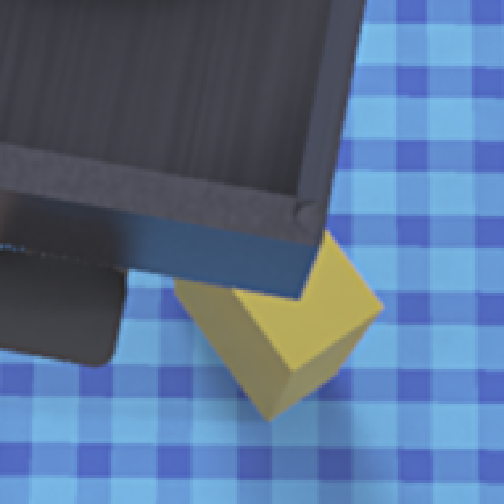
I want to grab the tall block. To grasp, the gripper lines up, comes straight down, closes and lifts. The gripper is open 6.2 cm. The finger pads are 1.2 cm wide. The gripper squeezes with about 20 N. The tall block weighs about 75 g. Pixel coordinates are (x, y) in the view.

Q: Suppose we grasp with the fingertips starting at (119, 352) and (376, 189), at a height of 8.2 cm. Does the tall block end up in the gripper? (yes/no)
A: yes
